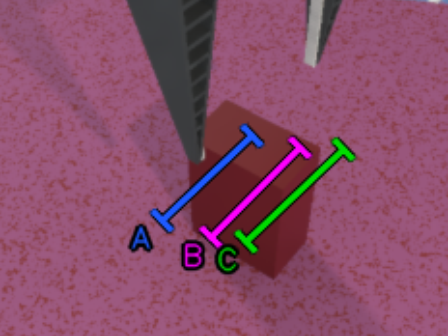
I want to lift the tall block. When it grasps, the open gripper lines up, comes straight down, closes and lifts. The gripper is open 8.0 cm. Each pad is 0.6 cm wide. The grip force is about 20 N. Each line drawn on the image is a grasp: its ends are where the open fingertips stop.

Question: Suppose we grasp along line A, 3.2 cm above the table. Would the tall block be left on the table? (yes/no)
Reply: no
